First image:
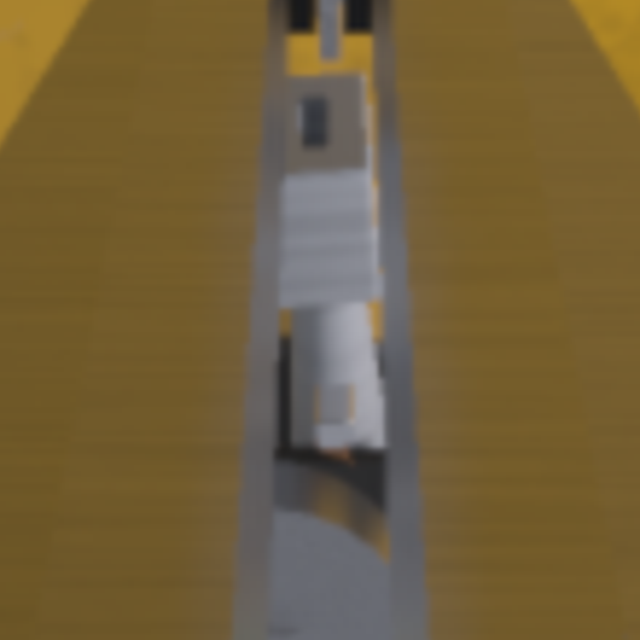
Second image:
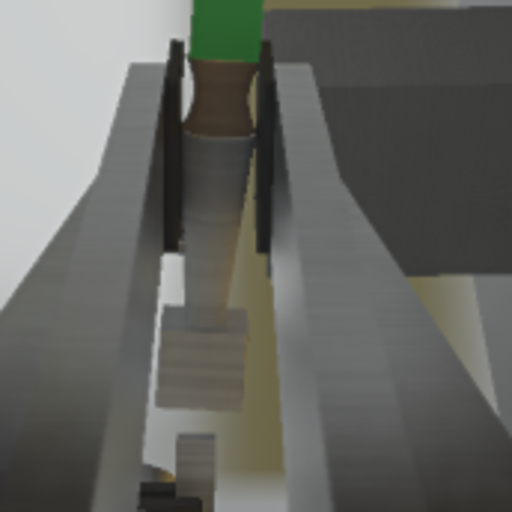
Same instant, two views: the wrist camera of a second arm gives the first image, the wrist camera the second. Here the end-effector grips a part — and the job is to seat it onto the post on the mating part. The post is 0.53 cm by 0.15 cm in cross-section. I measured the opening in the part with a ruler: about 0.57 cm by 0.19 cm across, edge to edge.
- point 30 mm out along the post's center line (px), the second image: (199, 226)
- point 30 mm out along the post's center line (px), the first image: (329, 410)
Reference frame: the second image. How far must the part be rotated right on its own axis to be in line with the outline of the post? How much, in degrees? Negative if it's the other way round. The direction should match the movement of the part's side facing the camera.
0
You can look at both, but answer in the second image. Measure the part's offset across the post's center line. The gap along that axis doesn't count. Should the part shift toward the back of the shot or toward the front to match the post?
Toward the back
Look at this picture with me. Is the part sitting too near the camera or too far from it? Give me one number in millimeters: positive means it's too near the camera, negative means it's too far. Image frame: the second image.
+1.1 mm
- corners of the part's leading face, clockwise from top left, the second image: (157, 379), (241, 384), (242, 414), (154, 409)
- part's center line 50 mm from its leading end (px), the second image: (226, 25)
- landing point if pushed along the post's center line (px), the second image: (198, 441)
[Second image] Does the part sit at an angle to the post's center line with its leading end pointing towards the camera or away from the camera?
towards
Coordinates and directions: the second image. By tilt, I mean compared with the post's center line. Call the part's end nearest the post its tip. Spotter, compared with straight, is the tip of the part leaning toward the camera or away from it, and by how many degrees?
Toward the camera, 4°
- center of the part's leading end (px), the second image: (198, 396)
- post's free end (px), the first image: (329, 39)
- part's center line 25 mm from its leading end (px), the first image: (337, 411)
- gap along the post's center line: 6.6 mm
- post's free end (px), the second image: (196, 436)
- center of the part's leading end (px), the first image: (314, 121)
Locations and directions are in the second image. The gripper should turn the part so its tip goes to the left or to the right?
So the tip goes to the right.
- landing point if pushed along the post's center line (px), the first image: (314, 37)
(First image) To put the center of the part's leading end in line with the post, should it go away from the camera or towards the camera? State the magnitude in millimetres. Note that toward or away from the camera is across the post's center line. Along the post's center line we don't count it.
towards, 0.3 mm
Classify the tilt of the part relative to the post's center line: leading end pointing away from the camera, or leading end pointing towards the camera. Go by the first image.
towards
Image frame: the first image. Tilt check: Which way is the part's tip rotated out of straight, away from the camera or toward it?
The tip is rotated 3° toward the camera.
